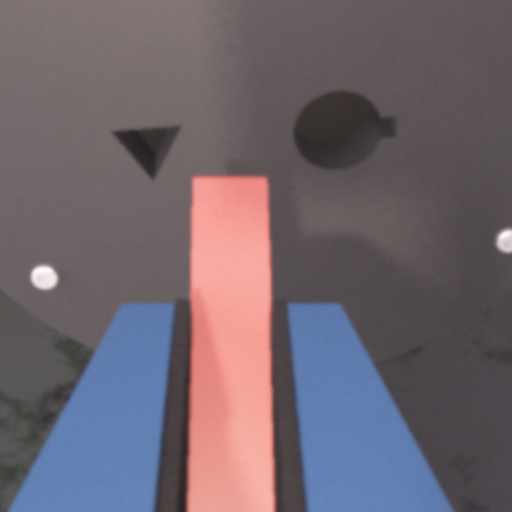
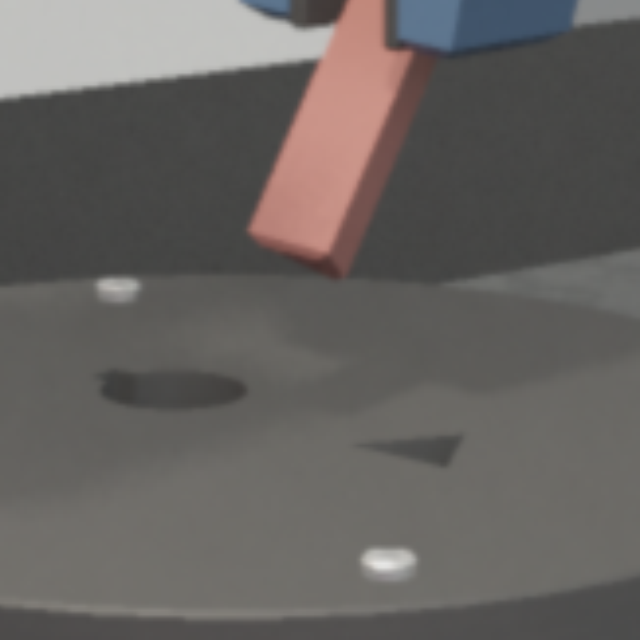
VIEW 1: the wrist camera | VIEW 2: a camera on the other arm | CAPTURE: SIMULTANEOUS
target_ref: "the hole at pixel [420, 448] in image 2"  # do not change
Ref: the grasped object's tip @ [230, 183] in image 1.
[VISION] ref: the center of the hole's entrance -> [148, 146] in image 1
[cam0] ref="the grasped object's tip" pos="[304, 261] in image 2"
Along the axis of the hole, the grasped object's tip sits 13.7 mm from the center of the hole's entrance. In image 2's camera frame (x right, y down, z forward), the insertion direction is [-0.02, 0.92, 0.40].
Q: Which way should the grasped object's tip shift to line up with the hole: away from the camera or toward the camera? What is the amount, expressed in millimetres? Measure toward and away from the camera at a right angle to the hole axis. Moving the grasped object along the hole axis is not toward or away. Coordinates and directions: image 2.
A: toward, 6.0 mm
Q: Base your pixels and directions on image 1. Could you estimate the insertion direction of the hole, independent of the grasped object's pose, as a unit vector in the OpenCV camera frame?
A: [-0.04, -0.46, 0.88]
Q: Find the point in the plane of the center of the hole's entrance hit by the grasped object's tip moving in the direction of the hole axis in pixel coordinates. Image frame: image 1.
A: [226, 131]
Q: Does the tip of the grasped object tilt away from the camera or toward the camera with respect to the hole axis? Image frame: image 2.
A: toward
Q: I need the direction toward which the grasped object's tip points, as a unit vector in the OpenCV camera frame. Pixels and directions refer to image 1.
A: [-0.01, -0.86, 0.51]
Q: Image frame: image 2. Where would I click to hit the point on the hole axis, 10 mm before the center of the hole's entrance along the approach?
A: [422, 326]
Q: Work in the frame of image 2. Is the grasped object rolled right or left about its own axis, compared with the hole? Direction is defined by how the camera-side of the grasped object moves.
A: left
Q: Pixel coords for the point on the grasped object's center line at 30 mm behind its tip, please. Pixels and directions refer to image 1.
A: [231, 438]
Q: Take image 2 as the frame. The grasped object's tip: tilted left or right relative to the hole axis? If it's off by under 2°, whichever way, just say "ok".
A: left
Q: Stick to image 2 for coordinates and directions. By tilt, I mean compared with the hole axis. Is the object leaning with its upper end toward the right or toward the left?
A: Its upper end is leaning toward the right.
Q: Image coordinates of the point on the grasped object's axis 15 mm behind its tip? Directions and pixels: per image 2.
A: [376, 89]
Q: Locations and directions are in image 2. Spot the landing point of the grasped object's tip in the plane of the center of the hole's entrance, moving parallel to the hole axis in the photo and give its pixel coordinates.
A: [304, 427]
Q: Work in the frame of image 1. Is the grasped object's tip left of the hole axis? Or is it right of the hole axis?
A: right
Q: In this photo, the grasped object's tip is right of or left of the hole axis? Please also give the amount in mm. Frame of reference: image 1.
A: right, 10.9 mm
